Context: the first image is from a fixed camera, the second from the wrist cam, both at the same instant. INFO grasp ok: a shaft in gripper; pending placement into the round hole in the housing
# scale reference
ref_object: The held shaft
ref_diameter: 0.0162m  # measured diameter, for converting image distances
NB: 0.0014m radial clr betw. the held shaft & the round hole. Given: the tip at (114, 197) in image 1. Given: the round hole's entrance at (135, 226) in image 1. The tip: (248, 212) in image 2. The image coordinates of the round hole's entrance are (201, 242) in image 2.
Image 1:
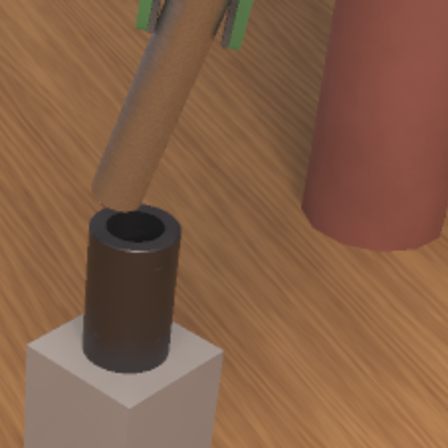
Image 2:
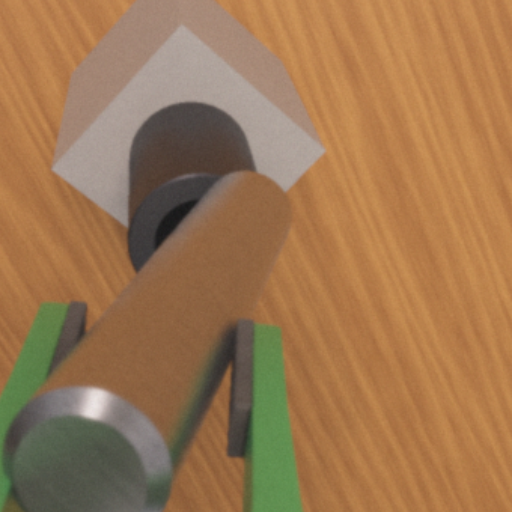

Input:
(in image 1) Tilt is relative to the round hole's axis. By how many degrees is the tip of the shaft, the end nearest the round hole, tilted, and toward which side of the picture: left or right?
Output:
15° to the left

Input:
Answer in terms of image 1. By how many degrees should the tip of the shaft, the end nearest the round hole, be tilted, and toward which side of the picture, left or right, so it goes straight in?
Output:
15° to the right

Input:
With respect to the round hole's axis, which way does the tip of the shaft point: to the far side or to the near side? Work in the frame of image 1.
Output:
Far side

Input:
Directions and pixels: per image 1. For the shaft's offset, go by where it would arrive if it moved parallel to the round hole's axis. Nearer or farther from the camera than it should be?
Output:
nearer

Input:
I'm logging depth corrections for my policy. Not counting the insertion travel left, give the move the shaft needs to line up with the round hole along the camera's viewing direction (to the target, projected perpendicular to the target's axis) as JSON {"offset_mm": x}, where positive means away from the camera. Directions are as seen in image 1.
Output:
{"offset_mm": 14.3}
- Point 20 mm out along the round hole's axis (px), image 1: (140, 170)
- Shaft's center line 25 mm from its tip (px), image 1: (141, 132)
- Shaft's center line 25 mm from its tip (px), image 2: (223, 253)
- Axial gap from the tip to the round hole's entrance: 18.0 mm
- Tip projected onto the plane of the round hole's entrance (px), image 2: (239, 176)
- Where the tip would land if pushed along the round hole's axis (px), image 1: (111, 248)

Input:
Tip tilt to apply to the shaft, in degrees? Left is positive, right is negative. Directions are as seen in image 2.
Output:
+13°

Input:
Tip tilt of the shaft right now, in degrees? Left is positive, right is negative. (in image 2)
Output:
-13°
